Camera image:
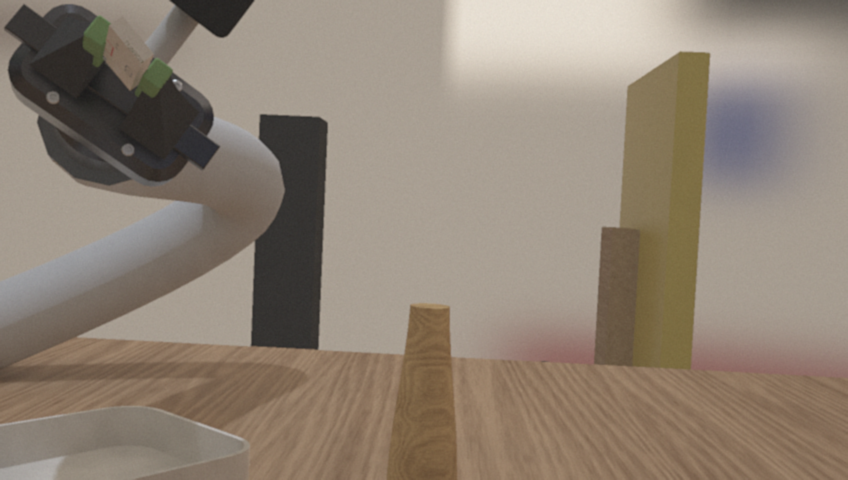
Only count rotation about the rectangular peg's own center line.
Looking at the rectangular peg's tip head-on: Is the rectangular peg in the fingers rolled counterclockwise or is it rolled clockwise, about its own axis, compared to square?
clockwise
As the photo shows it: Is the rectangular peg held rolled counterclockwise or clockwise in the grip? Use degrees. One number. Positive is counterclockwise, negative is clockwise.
-15
